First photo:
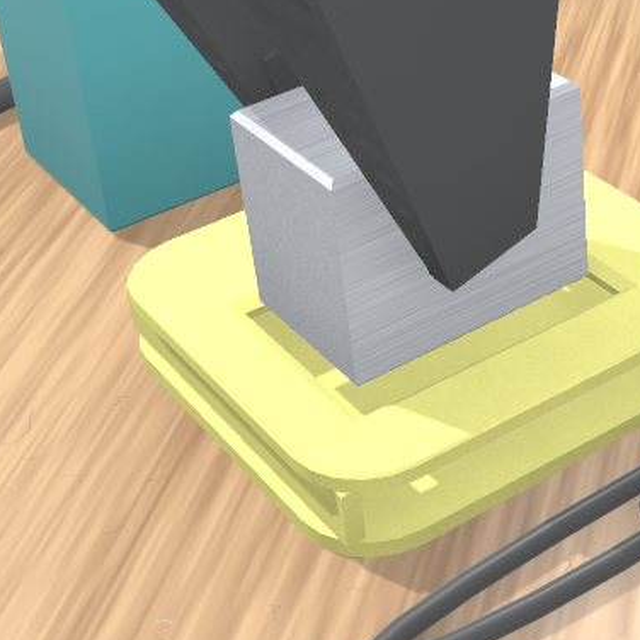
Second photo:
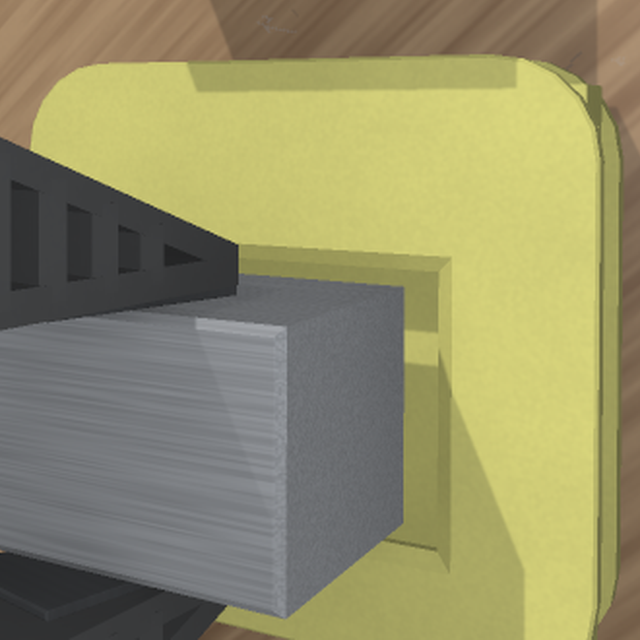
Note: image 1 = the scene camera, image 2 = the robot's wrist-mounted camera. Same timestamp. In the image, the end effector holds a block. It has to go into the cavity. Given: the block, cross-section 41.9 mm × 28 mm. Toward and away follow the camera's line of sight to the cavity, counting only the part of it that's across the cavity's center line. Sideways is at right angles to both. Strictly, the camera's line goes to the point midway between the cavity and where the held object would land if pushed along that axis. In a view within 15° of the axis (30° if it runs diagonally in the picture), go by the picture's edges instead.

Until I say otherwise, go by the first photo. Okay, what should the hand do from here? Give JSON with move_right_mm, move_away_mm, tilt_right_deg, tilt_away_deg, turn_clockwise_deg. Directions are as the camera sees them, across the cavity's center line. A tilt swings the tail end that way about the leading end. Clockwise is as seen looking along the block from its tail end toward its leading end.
{"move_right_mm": 1.0, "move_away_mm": -0.5, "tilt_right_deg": 0, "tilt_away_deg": 0, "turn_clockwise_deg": 0}
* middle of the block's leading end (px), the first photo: (423, 292)
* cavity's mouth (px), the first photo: (430, 295)
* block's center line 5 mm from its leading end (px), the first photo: (421, 265)
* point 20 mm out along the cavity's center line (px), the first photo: (420, 183)
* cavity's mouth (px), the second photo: (253, 390)
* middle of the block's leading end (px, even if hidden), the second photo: (248, 382)
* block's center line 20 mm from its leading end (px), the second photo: (168, 415)
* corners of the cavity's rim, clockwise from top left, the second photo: (99, 249), (435, 273), (433, 555), (98, 489)
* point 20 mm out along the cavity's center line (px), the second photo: (175, 424)
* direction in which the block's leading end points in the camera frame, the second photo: [0.53, -0.01, 0.85]
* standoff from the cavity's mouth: 0.3 mm
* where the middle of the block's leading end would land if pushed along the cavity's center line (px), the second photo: (249, 382)
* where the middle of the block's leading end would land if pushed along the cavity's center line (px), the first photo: (424, 294)
